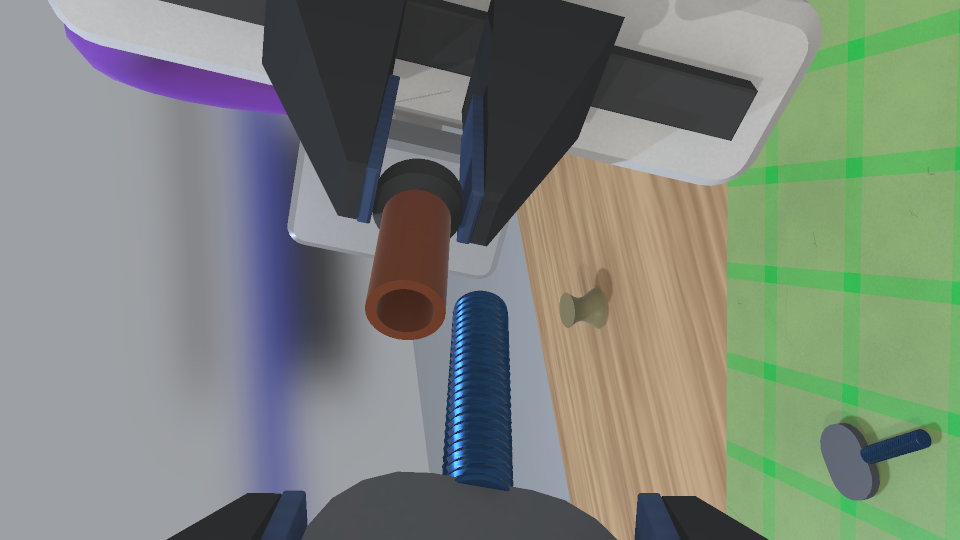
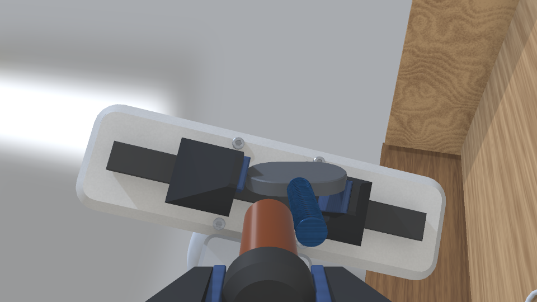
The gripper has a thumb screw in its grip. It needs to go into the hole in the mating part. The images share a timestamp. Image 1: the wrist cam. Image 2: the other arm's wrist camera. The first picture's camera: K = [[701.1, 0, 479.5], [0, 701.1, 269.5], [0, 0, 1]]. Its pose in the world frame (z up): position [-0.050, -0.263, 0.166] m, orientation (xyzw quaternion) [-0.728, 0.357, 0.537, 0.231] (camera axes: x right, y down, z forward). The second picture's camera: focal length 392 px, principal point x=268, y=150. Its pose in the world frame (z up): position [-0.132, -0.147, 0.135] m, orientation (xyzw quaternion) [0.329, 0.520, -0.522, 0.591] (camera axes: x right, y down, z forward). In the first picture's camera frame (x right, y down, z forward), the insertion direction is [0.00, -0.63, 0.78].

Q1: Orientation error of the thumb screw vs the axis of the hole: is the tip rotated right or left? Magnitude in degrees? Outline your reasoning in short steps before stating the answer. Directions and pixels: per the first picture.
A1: Tip at x=480, y=310
20 mm back along its center line: x=477, y=463
If it were straight, that would be at x=480, y=468
The difference has a component of 3.8 px left
At about 11.8 px/mm, that's 3.8 / 11.8 = 0.3 mm
Its tail end leans asin(0.3 / 20) = 1° that way, so its tip points right
=> Right, 1°
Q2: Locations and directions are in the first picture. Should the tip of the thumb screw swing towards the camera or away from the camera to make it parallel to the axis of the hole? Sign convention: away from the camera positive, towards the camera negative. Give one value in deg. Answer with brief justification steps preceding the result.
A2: Tip at x=480, y=310
20 mm back along its center line: x=477, y=463
If it were straight, that would be at x=480, y=468
The difference has a component of 4.8 px towards the camera
At about 7.19 px/mm, that's 4.8 / 7.19 = 0.7 mm
Its tail end leans asin(0.7 / 20) = 2° that way, so its tip points away from the camera
=> -2
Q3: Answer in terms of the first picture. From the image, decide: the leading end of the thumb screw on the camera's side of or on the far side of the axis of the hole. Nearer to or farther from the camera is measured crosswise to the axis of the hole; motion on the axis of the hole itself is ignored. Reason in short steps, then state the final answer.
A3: The first picture: tip at x=480, y=310, hole at x=405, y=311
The second picture: tip at x=311, y=232, hole at x=268, y=221
Let g be the gap along the axis, d the offset away from the first picture's camera, and s the offset to the right in the first picture
s ≈ 8.0 mm
In the first picture it looks -1.0 mm out along the axis: 0.67 g + 0.74 d - 0.06 s = -1.0
In the second picture it looks -2.0 mm out along the axis: 0.44 g + 0.88 d - 0.16 s = -2.0
Solving: g = 0.3 mm, d = -1.0 mm
=> Camera's side
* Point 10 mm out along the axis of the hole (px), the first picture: x=396, y=380
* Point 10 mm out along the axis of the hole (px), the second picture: x=268, y=199
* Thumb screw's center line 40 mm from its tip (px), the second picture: x=293, y=168
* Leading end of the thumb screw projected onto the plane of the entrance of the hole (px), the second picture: x=311, y=233
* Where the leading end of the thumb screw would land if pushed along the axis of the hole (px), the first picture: x=480, y=309
